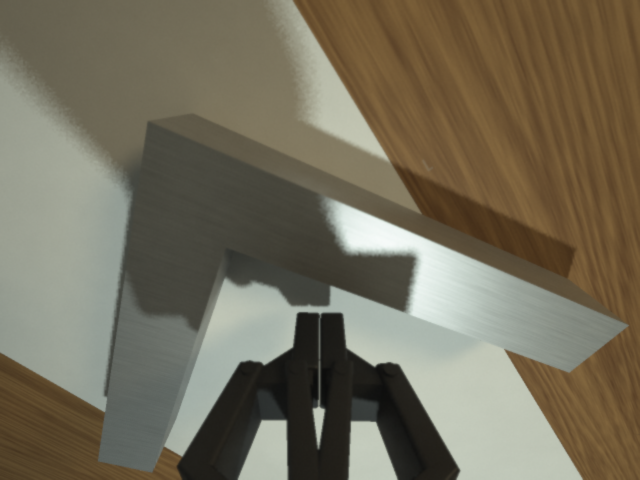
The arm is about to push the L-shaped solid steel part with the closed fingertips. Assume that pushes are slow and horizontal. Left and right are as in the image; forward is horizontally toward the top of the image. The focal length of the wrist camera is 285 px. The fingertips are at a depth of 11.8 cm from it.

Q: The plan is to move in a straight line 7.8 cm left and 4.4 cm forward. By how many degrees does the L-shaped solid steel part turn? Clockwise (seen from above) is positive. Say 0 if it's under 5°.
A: 0

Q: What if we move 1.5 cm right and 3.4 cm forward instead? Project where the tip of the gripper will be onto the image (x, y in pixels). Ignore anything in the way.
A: [362, 262]

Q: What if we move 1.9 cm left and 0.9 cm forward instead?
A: [271, 315]

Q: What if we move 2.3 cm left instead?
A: [263, 331]

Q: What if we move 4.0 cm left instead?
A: [222, 331]
